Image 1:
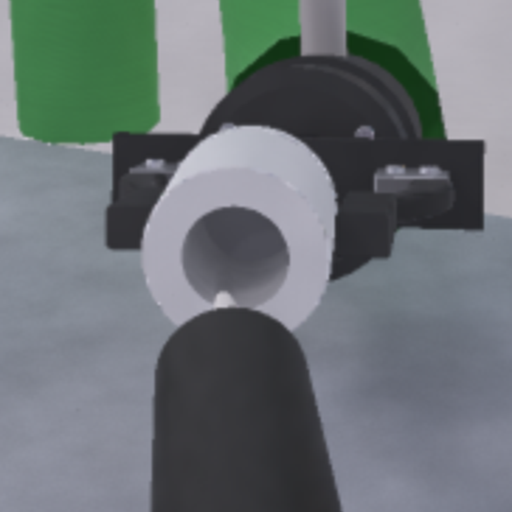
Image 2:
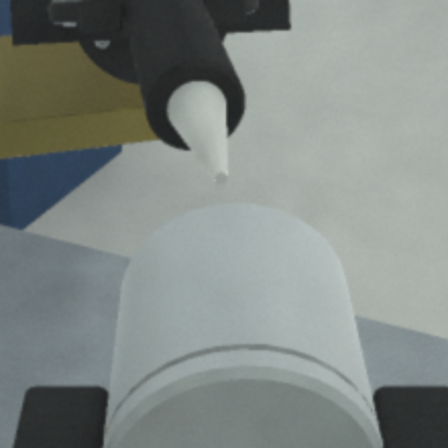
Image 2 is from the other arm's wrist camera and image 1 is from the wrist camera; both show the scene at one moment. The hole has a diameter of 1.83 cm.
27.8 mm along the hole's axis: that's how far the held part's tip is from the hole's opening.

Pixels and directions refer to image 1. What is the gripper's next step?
Tilt the held part's rear end 9° left, pivoting on its tip. Move the held part 3.0 mm away from the camera. Then slide it straight in.
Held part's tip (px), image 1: [223, 299]
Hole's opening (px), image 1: [235, 258]
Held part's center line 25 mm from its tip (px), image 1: [230, 369]
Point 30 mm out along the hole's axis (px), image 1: [213, 321]
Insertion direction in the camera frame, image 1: [0.11, -0.16, 0.98]
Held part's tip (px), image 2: [220, 178]
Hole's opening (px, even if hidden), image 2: [234, 298]
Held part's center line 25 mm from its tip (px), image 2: [198, 112]
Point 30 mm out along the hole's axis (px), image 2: [228, 184]
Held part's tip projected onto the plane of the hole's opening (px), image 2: [225, 282]
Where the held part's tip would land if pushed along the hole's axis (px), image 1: [242, 243]
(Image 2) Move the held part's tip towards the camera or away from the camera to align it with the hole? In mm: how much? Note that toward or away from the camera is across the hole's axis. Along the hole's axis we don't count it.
2.7 mm away
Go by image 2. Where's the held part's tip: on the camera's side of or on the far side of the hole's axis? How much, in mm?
2.7 mm to the camera's side
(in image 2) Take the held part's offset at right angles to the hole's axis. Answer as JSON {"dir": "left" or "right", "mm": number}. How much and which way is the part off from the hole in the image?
{"dir": "left", "mm": 1.2}
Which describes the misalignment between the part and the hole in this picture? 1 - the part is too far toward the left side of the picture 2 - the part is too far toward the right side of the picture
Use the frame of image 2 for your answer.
1
